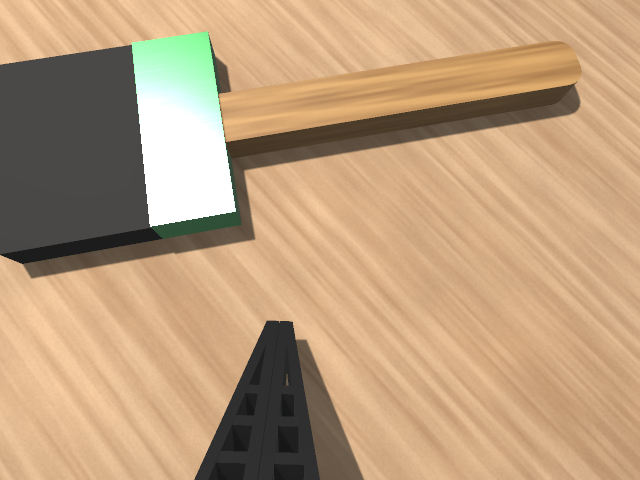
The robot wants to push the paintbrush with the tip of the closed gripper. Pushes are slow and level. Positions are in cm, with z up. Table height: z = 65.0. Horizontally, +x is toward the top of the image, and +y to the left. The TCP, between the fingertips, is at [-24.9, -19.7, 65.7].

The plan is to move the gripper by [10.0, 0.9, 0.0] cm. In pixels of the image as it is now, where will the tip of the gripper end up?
[262, 47]

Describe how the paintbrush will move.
It slides, and turns counterclockwise by about 25° (seen from above).
